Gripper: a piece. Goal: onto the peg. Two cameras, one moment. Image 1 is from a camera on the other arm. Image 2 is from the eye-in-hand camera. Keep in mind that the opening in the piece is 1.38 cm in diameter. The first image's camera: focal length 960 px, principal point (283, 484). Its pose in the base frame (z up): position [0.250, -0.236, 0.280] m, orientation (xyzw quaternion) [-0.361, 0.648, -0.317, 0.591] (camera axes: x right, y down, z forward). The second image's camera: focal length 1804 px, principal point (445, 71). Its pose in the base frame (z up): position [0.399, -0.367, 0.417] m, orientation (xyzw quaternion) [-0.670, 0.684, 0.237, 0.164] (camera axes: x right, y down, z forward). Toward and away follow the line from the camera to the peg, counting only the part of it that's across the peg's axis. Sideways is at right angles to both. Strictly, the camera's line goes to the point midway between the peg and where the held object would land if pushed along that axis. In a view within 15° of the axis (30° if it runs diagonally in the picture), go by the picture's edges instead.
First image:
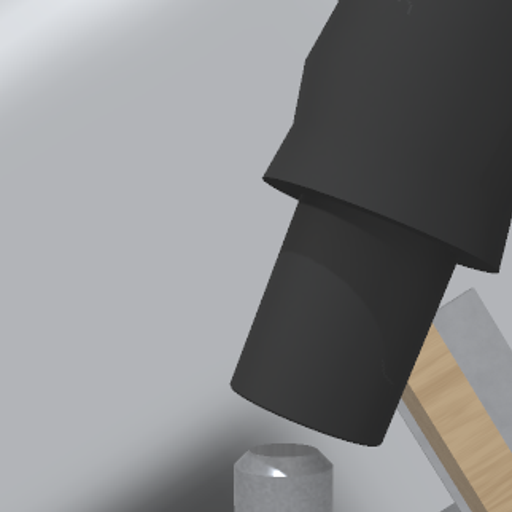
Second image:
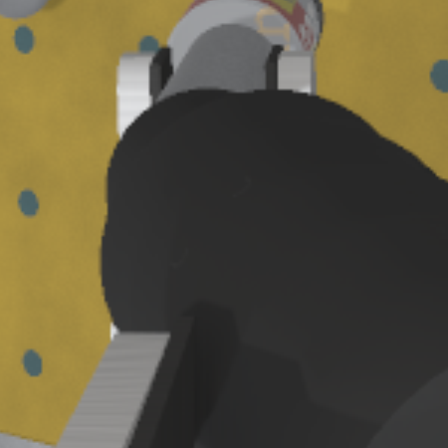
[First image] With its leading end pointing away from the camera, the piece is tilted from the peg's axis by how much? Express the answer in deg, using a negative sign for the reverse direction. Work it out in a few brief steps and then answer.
If it were straight, the piece would be seen about 81° from end-on
It's seen about 83° from end-on
Its tail end leans 83 - 81 = 2° further from the camera, so its leading end points nearer to the camera
Final answer: -2

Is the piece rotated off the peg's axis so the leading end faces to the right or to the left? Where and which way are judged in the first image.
Left
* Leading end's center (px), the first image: (305, 415)
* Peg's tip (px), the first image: (283, 449)
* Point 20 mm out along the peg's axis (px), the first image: (283, 289)
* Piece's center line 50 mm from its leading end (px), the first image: (463, 14)
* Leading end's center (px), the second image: (202, 182)
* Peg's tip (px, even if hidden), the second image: (182, 170)
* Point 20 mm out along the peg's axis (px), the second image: (152, 229)
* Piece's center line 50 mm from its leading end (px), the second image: (348, 340)
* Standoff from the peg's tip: 4.4 mm
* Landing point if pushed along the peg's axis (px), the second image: (207, 170)
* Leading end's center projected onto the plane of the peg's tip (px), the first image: (305, 449)
